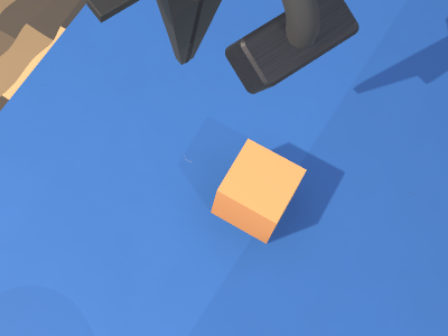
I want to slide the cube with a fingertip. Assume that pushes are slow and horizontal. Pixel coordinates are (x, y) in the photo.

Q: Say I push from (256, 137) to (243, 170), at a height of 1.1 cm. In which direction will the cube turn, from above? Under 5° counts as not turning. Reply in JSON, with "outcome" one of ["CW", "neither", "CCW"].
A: {"outcome": "CCW"}
